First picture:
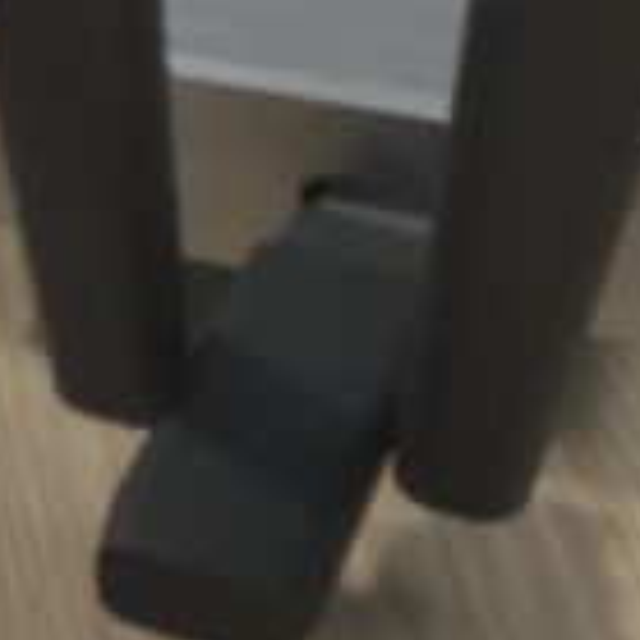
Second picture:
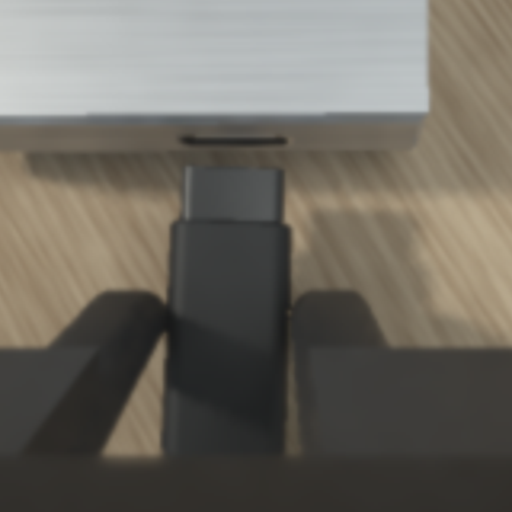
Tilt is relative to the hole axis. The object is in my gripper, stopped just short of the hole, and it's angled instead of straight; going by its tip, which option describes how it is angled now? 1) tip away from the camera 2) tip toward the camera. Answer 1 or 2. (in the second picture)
2
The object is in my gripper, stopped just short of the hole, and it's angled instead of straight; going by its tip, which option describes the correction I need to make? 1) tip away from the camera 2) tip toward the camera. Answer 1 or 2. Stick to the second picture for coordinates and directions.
1
